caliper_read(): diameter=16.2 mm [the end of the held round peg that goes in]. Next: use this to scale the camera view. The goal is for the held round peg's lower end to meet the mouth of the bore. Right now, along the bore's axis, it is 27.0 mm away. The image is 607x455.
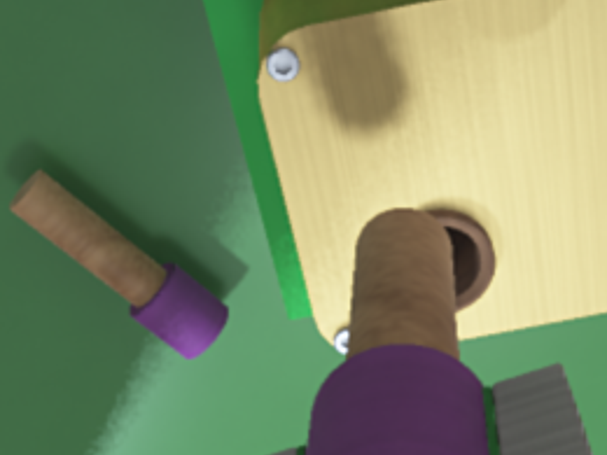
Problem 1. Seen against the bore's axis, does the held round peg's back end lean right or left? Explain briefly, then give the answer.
Tip at (403, 252)
50 mm back along its center line: (402, 413)
If it were straight, that would be at (436, 433)
The difference has a component of 28.9 px left
At about 7.59 px/mm, that's 28.9 / 7.59 = 3.8 mm
Its back end leans asin(3.8 / 50) = 4° that way, so its tip points right
So: left

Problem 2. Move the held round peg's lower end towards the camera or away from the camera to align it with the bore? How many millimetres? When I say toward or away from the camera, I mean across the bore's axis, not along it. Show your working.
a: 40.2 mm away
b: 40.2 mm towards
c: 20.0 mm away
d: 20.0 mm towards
Tip at (403, 252), bore at (439, 268)
Gap along the axis ≈ 27.0 mm
Pushed straight in, it lands at (390, 182)
Its miss has a component of 94.1 px towards the camera
Scale that way ≈ 4.71 px/mm
Offset = 94.1 / 4.71 = 20.0 mm
So: c

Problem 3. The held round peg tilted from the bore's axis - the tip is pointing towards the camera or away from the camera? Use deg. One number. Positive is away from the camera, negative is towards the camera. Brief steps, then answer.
If it were straight, the held round peg would be seen about 29° from end-on
It's seen about 25° from end-on
Its back end leans 29 - 25 = 4° towards the camera, so its tip points away from the camera
So: 4

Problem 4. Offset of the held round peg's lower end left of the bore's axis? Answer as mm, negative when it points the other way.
5.9
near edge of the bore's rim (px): (432, 230)
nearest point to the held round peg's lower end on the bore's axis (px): (457, 343)
